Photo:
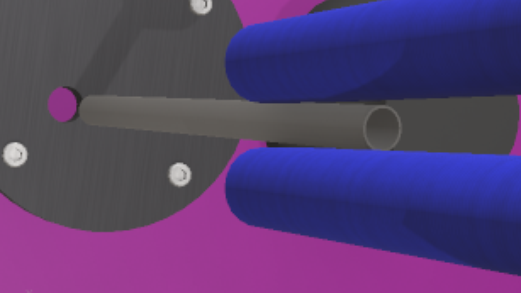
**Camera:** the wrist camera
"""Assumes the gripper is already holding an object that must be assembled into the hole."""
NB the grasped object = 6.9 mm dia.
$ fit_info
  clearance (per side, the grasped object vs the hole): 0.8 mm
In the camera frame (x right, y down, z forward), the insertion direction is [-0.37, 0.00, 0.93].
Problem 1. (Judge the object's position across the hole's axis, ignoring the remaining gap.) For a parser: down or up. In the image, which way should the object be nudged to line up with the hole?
up

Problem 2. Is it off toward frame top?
No

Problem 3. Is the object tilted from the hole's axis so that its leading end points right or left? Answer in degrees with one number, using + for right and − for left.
-7

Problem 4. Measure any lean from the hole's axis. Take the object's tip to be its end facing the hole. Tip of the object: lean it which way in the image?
Right

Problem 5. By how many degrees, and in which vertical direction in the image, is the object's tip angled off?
2° up

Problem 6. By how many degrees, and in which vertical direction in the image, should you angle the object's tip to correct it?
2° down
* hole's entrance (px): [65, 104]
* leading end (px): [92, 110]
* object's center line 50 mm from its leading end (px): [191, 116]
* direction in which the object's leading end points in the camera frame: [-0.48, -0.04, 0.87]

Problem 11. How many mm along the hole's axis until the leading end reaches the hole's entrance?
Unclear when looking along the axis: about 0 to 22 mm. A look from the side would help.
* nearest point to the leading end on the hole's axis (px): [75, 103]
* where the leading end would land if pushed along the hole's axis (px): [82, 110]
